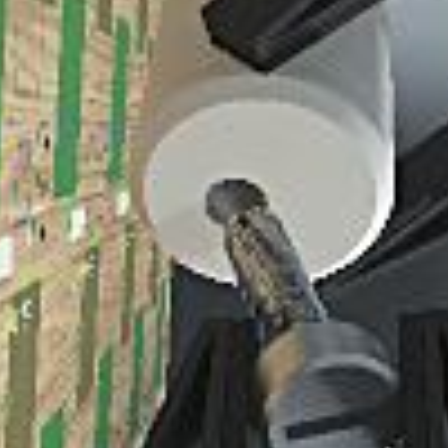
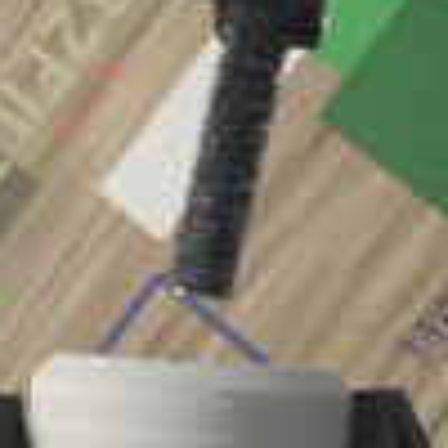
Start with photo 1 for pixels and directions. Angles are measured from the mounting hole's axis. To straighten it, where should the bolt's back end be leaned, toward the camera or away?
It should be leaned away from the camera.

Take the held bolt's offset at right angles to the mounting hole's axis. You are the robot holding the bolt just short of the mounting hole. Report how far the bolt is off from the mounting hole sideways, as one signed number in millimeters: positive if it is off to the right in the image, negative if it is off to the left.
+2.6 mm

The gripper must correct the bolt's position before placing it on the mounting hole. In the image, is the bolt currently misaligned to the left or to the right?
To the right

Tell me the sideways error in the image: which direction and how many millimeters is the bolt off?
Right, 2.6 mm

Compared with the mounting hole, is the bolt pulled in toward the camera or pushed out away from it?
Pulled in

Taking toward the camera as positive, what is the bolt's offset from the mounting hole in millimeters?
1.2 mm

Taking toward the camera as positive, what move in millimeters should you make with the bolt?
-1.2 mm

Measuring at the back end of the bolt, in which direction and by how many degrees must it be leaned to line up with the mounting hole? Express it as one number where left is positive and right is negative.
+13°

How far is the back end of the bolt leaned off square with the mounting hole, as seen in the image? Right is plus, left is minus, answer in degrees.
13°
